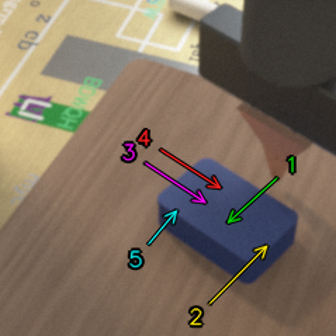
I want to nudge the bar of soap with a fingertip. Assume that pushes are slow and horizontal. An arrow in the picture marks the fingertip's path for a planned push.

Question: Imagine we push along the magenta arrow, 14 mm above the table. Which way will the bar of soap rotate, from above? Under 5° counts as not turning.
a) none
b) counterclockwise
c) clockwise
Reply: a
